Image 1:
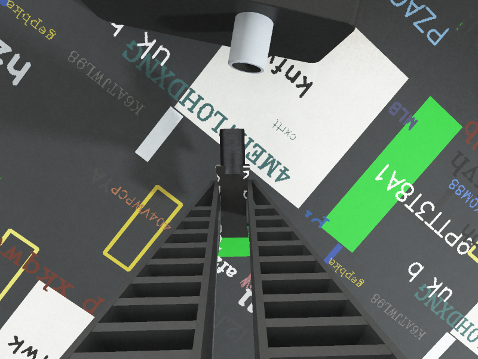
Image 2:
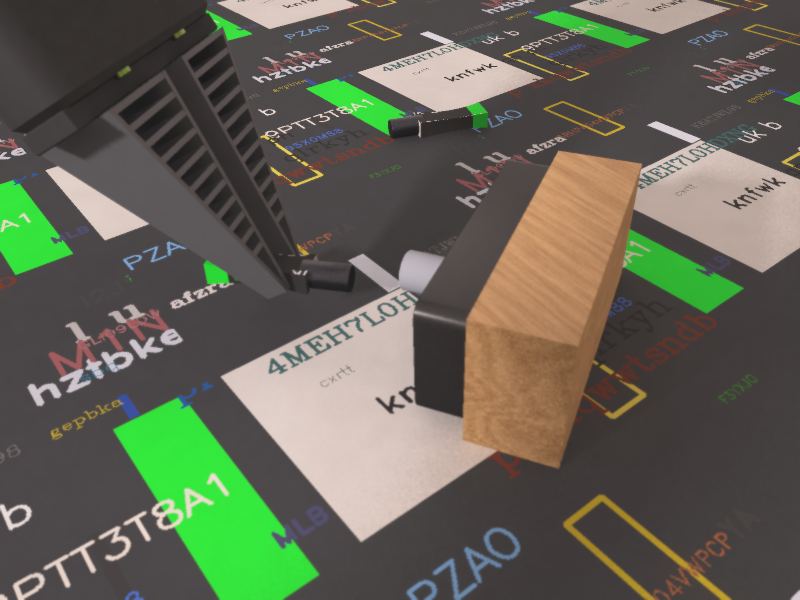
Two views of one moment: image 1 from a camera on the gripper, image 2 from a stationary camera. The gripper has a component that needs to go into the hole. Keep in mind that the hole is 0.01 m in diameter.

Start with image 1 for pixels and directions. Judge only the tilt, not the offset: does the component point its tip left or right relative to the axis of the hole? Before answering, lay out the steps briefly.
Tip at (232, 129)
30 mm back along its center line: (233, 206)
If it were straight, that would be at (219, 205)
The difference has a component of 14.6 px right
At about 2.55 px/mm, that's 14.6 / 2.55 = 5.7 mm
Its rear end leans asin(5.7 / 30) = 11° that way, so its tip points left
=> Left
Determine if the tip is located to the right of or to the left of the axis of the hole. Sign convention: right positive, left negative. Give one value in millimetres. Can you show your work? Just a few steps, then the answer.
Tip at (232, 129), hole at (246, 67)
Gap along the axis ≈ 20.2 mm
Pushed straight in, it lands at (241, 74)
Its miss has a component of 4.1 px left
Scale that way ≈ 2.84 px/mm
Offset = 4.1 / 2.84 = 1.4 mm
=> -1.4
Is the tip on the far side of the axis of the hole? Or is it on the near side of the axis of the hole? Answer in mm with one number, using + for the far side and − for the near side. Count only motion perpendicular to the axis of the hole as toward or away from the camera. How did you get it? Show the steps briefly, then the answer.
Image 1: tip at (232, 129), hole at (246, 67)
Image 2: tip at (351, 278), hole at (406, 269)
Let g be the gap along the axis, d the offset away from image 1's camera, and s the offset to the right in image 1
s ≈ -1.4 mm
In image 1 it looks 22.1 mm out along the axis: 0.96 g + 0.26 d = 22.1
In image 2 it looks 6.7 mm across the axis (down is positive): 0.79 d + 0.61 s = 6.7
Solving: g = 20.4 mm, d = 9.6 mm
=> 9.6
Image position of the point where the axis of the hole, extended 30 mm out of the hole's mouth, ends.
(231, 156)
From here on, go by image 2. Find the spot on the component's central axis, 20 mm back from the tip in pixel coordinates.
(293, 272)
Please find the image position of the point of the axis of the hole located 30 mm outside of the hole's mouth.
(320, 250)
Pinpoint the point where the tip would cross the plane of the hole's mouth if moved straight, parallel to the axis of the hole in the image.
(408, 291)
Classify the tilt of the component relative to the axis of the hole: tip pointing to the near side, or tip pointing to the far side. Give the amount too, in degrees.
Far side, 9 deg
